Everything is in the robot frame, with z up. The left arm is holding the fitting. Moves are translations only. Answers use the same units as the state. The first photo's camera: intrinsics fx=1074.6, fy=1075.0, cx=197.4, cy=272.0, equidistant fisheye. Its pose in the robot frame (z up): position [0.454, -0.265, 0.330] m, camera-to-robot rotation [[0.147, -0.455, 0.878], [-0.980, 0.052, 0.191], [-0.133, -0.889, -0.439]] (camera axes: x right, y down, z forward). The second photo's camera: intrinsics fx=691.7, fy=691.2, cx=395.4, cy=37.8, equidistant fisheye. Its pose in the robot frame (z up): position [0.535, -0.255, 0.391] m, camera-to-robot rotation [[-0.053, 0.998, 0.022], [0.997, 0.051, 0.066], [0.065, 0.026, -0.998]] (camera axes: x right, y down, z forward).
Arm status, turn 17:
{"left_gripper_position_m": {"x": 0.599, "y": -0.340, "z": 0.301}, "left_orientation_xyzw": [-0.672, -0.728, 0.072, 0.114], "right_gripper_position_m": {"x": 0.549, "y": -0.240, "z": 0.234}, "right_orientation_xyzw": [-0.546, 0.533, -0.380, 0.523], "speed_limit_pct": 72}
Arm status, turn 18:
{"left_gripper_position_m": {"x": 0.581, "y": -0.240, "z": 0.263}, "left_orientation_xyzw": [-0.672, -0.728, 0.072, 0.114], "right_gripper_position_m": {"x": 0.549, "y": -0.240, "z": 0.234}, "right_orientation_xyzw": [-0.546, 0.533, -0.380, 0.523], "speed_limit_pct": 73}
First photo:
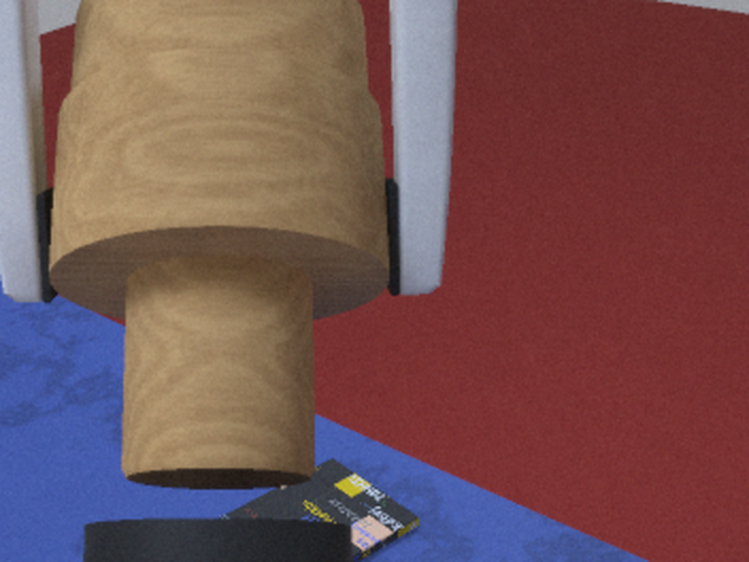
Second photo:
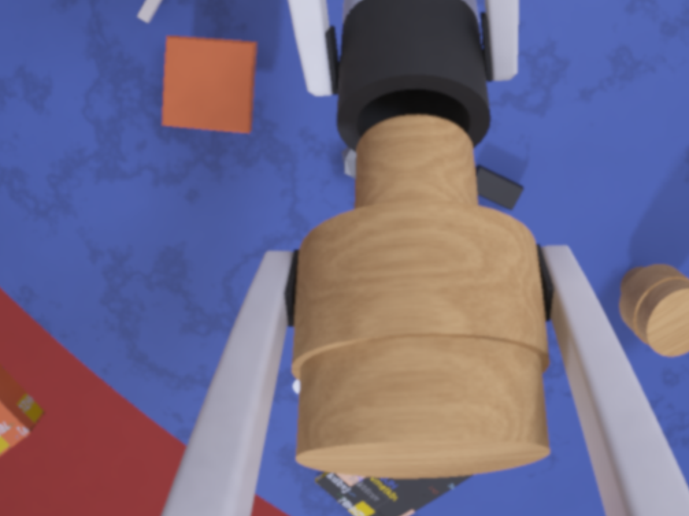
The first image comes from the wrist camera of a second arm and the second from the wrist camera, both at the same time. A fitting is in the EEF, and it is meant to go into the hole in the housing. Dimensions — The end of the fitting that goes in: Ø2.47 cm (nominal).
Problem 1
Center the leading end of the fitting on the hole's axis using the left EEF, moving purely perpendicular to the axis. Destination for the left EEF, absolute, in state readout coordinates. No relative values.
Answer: {"x": 0.581, "y": -0.240, "z": 0.263}
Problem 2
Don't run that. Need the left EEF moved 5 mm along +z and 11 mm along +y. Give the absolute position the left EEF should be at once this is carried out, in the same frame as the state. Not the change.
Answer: {"x": 0.581, "y": -0.229, "z": 0.268}
